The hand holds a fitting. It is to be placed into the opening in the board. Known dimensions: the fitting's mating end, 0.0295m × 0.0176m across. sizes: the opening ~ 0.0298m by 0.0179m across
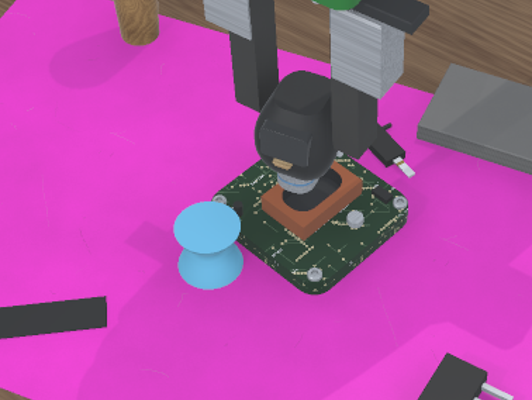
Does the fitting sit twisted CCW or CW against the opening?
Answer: It sits twisted 21° CCW.

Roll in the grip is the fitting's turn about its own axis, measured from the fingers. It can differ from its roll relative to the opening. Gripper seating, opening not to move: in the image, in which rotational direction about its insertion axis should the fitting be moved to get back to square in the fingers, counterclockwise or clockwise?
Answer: Clockwise

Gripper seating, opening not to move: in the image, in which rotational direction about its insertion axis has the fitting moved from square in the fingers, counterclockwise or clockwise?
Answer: Counterclockwise

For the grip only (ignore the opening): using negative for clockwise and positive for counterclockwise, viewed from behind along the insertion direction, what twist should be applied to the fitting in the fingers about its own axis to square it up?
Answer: -10°

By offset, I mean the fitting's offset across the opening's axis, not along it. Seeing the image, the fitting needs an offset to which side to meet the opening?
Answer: The right

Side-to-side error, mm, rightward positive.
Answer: -4 mm
